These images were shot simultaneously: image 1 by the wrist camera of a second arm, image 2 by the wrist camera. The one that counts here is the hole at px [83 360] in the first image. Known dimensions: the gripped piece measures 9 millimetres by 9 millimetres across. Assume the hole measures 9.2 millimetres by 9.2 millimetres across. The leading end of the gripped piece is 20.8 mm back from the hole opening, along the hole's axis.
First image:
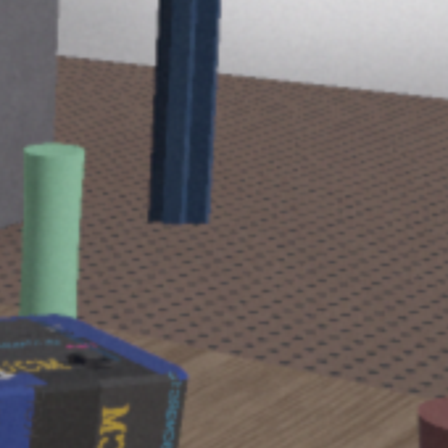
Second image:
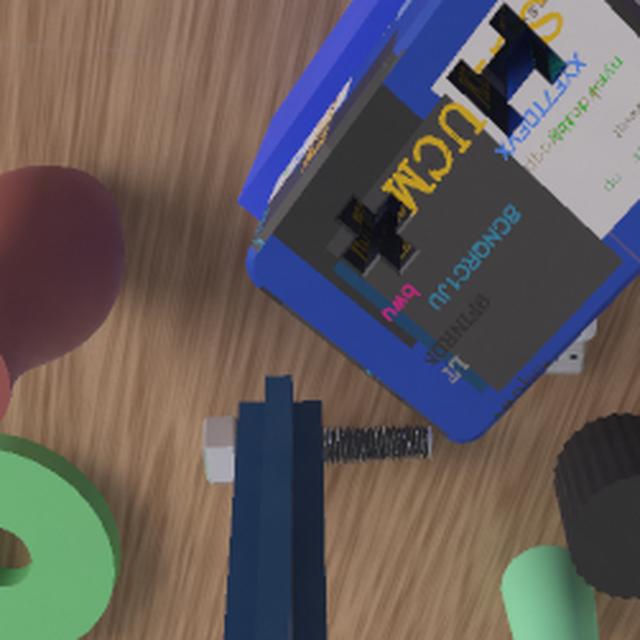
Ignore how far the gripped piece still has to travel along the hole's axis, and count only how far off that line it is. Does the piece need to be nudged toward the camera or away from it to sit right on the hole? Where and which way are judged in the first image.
Toward it

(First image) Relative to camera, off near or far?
Far

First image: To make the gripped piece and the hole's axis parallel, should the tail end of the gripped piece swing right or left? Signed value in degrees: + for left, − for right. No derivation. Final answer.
-4.9

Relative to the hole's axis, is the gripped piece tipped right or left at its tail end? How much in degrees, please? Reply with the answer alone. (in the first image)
4.9 degrees left

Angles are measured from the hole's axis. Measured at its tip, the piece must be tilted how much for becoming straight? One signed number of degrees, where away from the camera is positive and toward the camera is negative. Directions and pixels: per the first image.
+6.8°

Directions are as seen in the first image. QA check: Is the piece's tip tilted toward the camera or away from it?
The tip is tilted 6.8° toward the camera.
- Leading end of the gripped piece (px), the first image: (178, 222)
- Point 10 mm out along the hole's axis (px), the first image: (91, 297)
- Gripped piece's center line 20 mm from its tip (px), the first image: (185, 89)
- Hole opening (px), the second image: (377, 235)
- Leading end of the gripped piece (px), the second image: (281, 412)
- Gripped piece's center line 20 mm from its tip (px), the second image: (278, 522)
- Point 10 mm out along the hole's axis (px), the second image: (370, 266)
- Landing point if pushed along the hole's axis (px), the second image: (302, 335)
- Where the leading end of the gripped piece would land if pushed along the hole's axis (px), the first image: (160, 352)

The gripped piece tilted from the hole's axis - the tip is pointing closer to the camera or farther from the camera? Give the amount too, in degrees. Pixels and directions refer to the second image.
3.6 degrees closer

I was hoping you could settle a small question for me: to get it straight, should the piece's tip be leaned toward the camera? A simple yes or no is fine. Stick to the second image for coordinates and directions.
No

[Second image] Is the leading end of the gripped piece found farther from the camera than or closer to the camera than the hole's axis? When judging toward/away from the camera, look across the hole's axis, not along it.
Farther

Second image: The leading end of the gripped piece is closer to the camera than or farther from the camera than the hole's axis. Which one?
Farther
